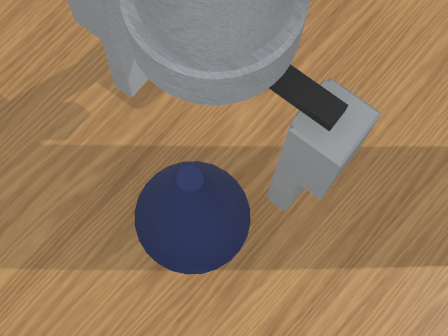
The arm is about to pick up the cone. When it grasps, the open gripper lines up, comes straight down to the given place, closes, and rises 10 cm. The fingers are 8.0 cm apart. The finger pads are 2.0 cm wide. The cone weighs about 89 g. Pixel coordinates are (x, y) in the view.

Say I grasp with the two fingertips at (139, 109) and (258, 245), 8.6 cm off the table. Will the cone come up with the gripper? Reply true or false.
false
